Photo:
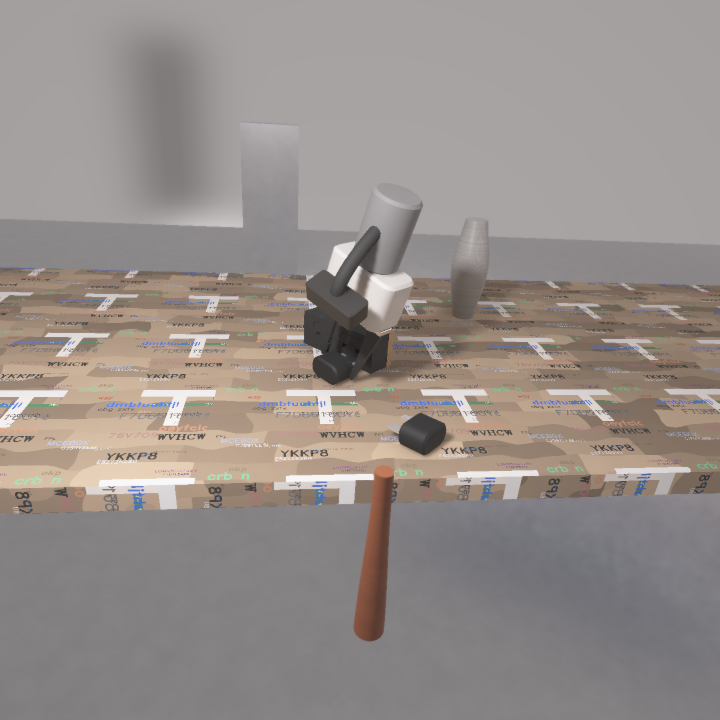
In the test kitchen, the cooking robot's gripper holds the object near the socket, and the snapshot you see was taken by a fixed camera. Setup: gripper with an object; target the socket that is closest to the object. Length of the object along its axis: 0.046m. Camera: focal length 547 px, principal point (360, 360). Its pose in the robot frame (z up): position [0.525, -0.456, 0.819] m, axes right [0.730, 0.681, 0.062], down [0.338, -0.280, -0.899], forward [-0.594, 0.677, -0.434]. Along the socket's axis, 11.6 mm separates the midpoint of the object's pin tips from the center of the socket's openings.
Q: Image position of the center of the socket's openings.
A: (351, 348)
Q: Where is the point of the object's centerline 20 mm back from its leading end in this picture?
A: (339, 364)
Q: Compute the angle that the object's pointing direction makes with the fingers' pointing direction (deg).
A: 90
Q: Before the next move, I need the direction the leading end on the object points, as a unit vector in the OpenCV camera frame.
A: [0.67, -0.28, 0.69]
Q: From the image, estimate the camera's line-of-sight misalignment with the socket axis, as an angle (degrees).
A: 47
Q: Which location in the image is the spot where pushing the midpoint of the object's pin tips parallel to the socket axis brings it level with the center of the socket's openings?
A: (357, 356)
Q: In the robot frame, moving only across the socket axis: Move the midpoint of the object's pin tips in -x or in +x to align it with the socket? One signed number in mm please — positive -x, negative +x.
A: 11.8
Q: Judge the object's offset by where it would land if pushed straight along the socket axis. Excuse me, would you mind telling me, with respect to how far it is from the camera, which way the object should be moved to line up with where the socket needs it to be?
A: Farther from the camera
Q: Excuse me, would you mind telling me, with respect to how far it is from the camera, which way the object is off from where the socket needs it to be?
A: Too near the camera
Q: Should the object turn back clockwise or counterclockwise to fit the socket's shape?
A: counterclockwise
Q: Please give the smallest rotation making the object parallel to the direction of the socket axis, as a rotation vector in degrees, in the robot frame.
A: [0, 0, 0]
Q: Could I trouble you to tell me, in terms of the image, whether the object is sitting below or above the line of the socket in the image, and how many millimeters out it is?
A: Below, 12.6 mm
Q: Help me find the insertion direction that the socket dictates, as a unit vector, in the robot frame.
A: [-0.01, 1.00, 0.00]
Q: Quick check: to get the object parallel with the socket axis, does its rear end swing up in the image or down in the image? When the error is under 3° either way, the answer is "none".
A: none
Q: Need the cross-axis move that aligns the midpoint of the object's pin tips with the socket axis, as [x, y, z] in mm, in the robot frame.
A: [-11.8, -0.2, 7.1]
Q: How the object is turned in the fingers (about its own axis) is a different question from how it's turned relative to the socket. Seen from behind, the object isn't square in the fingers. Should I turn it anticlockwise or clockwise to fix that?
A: clockwise
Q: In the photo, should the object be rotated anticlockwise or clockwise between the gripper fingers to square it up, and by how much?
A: It should be rotated 10° clockwise between the fingers.
